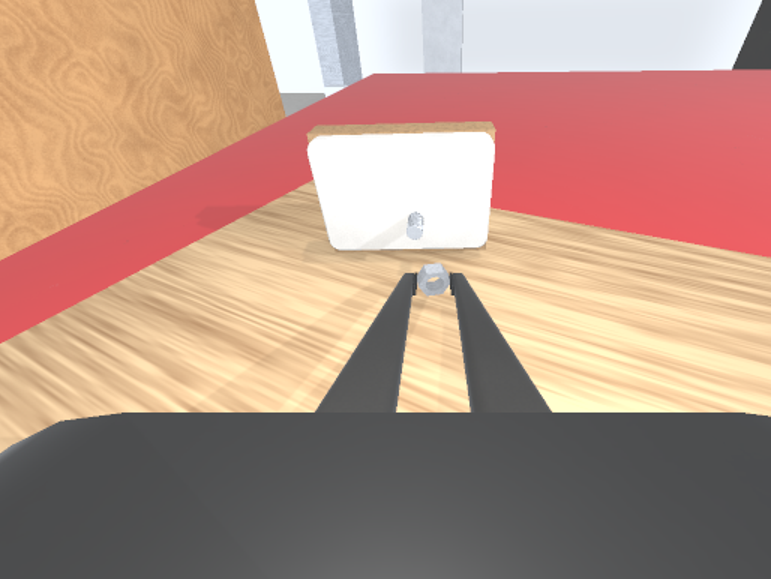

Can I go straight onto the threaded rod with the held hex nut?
No. Tilt the held hex nut's tail end 12 degrees left, pivoting on its leading end. Shift the held hex nut 9.1 mm left and 10.3 mm toward the camera. Then push it straight on.
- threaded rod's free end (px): (414, 233)
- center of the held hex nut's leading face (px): (432, 274)
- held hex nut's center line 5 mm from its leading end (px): (434, 281)
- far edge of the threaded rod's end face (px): (414, 240)
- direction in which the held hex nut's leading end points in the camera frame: [-0.19, -0.64, 0.74]
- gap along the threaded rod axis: 18.4 mm
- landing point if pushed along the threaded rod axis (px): (432, 252)
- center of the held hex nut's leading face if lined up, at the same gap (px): (412, 254)
